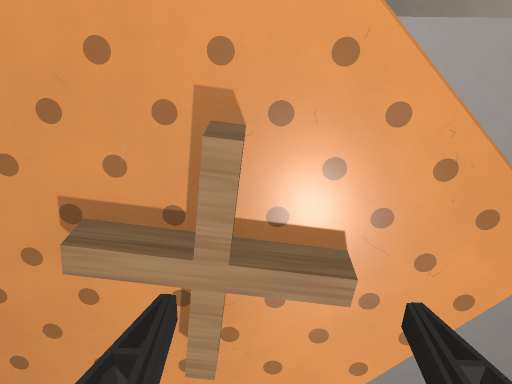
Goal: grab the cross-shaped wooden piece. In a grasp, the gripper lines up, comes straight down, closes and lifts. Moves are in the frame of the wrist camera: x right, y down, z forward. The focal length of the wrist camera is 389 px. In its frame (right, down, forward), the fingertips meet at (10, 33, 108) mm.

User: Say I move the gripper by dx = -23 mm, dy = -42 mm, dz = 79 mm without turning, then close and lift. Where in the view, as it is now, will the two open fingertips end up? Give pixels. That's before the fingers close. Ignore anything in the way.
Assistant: (163, 171) and (294, 175)

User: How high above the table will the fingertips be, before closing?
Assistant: 39 mm

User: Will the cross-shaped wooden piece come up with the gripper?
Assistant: No

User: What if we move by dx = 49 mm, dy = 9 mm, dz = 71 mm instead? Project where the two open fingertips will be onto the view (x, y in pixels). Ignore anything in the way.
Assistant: (315, 281) and (451, 286)

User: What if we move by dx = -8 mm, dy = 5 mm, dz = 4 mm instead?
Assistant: (152, 319) and (371, 326)

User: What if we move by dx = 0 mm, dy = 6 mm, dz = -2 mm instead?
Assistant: (175, 329) and (406, 337)

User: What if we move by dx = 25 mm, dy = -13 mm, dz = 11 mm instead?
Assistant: (267, 252) and (471, 259)

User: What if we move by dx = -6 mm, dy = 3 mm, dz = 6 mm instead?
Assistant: (162, 310) and (376, 317)

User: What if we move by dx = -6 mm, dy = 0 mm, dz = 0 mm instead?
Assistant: (157, 306) and (383, 314)

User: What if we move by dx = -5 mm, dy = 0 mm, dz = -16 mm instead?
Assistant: (140, 328) and (406, 337)

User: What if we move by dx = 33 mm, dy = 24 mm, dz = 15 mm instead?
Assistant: (289, 369) and (489, 376)
